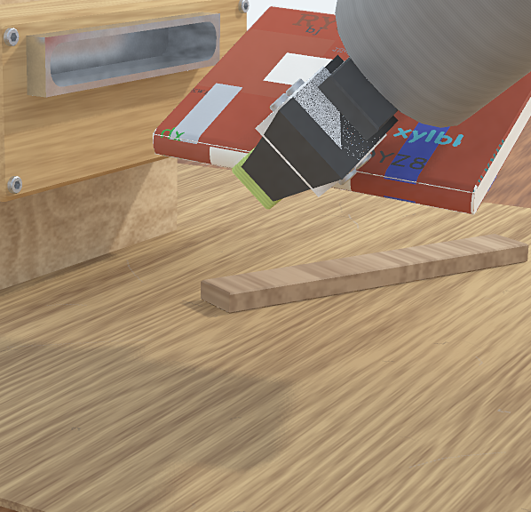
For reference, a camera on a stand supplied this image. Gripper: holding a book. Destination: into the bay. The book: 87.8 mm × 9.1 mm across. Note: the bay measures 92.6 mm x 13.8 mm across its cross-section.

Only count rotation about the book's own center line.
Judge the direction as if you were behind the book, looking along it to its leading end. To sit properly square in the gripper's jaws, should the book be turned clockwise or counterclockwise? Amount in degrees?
0°
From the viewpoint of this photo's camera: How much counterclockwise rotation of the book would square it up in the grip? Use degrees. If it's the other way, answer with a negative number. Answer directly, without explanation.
0
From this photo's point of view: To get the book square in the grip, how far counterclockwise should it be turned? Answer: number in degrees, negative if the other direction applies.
0
